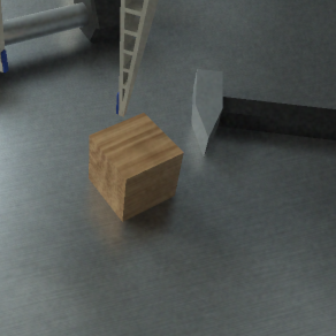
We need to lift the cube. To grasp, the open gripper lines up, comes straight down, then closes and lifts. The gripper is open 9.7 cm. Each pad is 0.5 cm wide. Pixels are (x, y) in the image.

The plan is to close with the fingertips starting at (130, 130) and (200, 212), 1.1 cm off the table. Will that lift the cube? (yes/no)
yes
